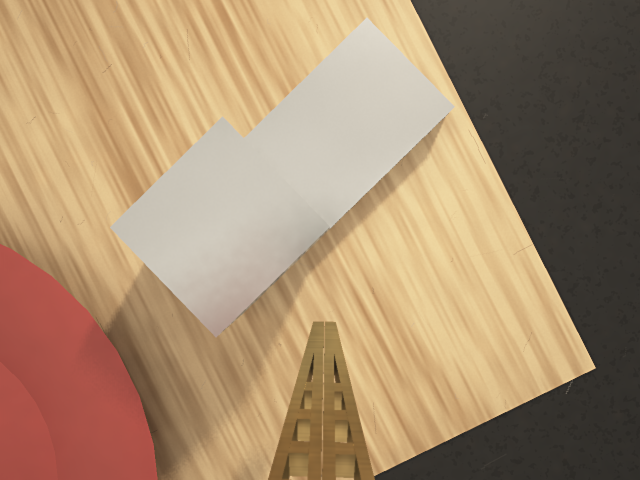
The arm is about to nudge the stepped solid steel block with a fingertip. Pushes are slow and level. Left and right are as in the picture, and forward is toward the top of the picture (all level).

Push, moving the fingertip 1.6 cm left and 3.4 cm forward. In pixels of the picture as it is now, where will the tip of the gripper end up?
(277, 230)

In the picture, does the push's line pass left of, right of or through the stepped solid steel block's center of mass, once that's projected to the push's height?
Through it

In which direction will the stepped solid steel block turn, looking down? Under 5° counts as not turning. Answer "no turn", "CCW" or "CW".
no turn

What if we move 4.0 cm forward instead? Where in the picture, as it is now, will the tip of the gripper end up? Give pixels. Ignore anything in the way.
(324, 212)

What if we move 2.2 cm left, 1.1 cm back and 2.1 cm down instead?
(269, 344)

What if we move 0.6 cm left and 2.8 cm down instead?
(309, 313)

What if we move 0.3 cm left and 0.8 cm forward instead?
(316, 307)

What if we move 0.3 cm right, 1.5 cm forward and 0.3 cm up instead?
(333, 287)

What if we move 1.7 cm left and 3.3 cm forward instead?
(273, 231)

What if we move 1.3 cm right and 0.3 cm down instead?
(360, 327)
